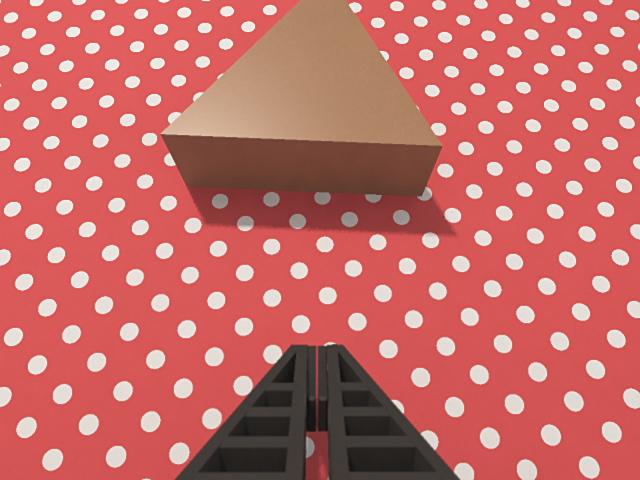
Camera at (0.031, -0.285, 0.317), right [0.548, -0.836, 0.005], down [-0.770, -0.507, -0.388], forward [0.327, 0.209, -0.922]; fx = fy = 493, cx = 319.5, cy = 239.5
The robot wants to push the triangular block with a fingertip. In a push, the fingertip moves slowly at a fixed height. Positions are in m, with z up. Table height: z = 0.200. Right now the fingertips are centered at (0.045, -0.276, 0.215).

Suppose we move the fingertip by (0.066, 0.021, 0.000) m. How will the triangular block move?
It slides, and turns counterclockwise by about 40° (seen from above).

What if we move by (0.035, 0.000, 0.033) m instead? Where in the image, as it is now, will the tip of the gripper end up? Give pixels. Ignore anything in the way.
(431, 151)

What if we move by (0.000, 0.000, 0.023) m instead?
(317, 337)
